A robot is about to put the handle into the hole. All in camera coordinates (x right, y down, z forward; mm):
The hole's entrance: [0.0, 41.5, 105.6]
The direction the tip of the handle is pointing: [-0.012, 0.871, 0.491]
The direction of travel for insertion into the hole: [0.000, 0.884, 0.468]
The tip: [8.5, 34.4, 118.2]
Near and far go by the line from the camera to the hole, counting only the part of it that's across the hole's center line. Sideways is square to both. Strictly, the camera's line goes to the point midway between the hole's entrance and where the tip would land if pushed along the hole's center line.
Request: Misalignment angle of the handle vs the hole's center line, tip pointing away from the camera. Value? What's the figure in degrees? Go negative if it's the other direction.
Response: +1
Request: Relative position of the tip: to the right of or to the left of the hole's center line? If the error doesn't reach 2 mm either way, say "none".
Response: right
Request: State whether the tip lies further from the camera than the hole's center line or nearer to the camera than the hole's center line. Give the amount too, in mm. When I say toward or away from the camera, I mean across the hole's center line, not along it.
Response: further, 14.9 mm
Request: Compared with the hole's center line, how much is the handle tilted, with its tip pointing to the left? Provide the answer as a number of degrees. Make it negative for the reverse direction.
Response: +1
